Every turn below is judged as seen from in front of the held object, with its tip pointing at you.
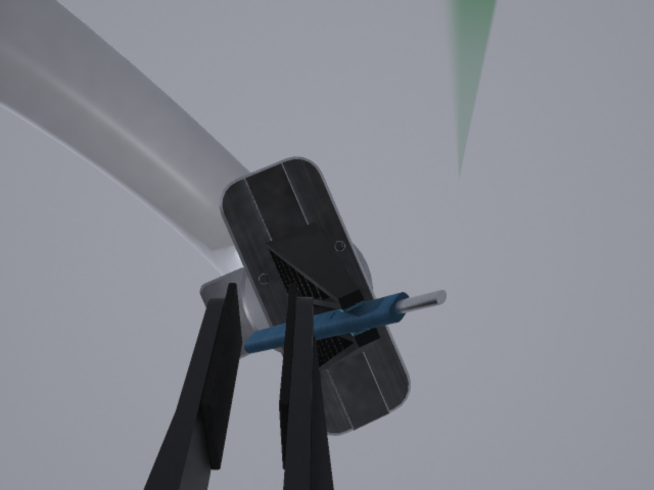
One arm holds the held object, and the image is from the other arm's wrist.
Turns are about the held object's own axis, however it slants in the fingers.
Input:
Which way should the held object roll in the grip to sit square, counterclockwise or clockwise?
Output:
clockwise

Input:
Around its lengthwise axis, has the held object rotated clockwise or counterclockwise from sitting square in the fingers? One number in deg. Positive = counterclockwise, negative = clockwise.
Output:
19

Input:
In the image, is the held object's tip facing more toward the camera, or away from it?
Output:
toward
